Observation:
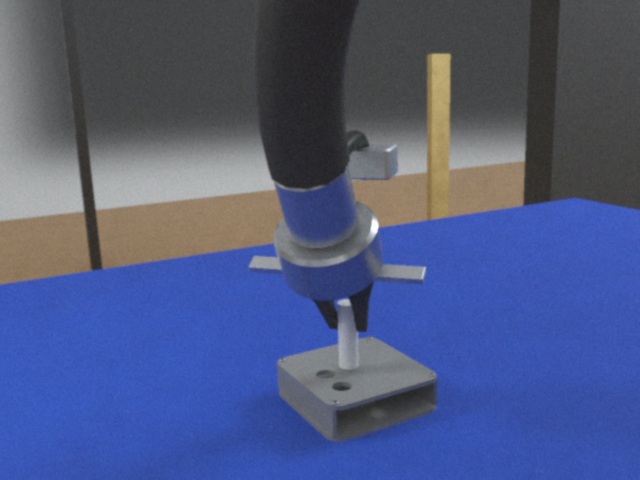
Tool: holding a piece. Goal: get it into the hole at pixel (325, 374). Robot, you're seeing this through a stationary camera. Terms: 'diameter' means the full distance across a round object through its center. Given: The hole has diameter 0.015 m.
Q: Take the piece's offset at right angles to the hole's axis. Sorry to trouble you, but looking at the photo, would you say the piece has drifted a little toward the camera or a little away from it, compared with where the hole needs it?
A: away
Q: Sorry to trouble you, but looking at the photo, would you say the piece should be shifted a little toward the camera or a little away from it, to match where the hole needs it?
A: toward
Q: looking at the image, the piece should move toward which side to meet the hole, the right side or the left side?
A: the left side
